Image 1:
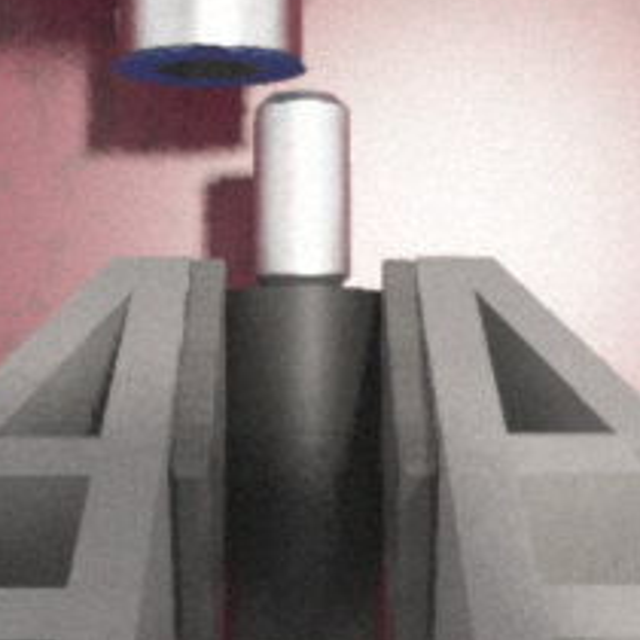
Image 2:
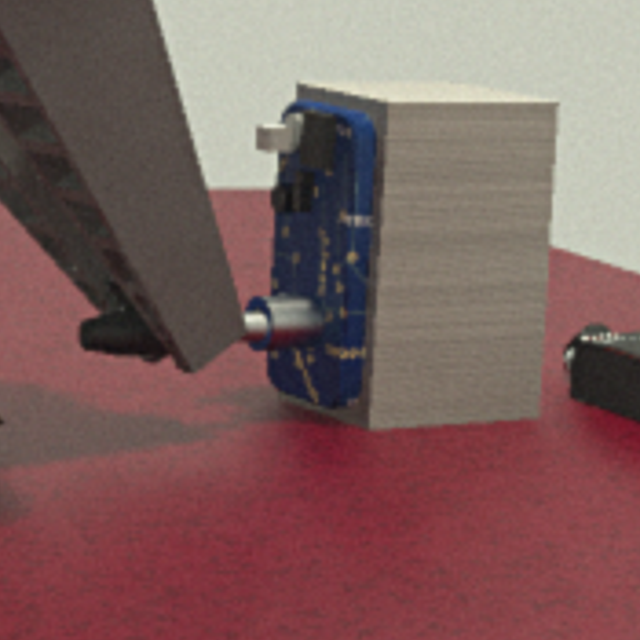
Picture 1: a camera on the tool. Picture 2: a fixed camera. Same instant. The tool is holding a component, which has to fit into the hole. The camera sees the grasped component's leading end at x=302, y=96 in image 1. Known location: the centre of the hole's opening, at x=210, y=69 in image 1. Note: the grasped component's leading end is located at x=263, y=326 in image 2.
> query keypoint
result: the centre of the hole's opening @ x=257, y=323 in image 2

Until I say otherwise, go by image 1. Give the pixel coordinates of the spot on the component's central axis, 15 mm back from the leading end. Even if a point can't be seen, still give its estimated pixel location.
x=303, y=364
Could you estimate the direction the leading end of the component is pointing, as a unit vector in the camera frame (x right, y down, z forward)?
[0.00, -0.98, 0.20]
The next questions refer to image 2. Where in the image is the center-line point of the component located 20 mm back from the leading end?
x=170, y=330
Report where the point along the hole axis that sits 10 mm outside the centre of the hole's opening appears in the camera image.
x=211, y=325
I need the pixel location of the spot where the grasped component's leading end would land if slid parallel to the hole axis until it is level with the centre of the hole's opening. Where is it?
x=270, y=326
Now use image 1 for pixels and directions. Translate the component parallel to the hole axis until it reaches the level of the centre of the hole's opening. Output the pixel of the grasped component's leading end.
x=302, y=68
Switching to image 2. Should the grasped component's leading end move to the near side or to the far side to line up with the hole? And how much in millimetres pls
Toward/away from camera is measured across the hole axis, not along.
5.2 mm to the far side
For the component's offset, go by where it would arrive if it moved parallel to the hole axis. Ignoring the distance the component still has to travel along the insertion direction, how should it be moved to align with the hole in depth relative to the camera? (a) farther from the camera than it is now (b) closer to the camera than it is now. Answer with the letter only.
a
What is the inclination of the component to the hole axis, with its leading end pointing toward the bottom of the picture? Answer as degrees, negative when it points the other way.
0.0
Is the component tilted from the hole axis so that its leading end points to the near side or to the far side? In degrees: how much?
0.0°
